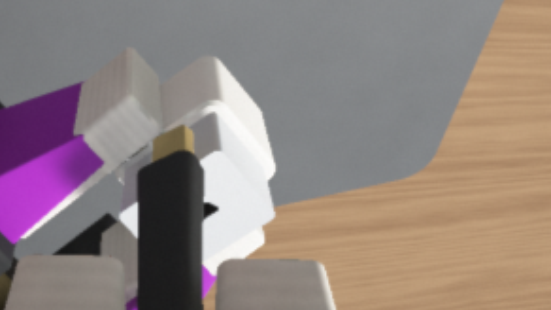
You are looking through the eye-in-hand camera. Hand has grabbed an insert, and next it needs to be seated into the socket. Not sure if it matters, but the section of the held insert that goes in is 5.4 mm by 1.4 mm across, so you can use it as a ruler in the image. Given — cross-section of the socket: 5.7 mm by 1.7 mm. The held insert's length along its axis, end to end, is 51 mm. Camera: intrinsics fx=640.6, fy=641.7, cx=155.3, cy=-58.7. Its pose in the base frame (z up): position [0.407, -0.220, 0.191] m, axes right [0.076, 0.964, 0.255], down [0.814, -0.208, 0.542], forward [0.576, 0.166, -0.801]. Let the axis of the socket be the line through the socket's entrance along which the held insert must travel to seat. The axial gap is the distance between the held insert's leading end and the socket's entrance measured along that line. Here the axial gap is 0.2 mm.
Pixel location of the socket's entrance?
[196, 215]
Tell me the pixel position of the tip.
[170, 135]
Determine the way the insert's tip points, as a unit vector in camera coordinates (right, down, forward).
[0.03, -0.26, 0.97]
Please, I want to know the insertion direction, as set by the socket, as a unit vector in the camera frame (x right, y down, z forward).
[0.02, -0.27, 0.96]
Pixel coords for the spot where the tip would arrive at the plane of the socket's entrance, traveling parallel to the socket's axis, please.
[170, 134]
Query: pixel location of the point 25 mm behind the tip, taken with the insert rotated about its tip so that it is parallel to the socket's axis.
[170, 301]
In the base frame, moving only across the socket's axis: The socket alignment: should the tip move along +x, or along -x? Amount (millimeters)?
+x, 11.2 mm
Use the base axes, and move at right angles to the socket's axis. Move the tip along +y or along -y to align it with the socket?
+y
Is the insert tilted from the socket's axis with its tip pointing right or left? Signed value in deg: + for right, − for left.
0
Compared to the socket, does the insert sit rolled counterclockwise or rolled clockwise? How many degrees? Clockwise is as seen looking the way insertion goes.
clockwise, 9°
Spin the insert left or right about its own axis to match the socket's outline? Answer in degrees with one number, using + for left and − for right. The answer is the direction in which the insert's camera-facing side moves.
+9
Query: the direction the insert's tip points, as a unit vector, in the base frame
[0.35, 0.24, -0.91]
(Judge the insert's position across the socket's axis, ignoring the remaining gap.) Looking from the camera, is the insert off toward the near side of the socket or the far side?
Near side
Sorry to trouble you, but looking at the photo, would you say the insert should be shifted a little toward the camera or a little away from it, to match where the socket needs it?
away
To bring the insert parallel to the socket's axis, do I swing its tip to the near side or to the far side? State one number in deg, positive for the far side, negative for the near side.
-1
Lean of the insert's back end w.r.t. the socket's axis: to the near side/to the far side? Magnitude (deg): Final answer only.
near side, 1°
